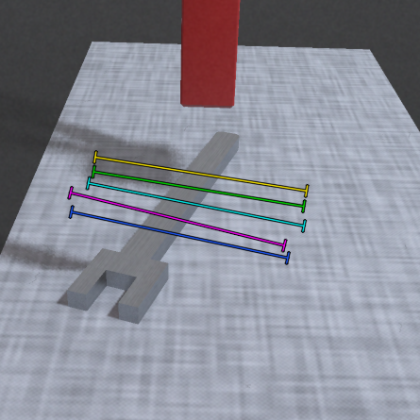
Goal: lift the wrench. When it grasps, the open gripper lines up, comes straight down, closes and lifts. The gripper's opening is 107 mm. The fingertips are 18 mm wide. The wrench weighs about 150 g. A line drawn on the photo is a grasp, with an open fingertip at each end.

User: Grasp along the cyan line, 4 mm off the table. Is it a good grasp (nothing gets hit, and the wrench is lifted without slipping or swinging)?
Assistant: Yes.
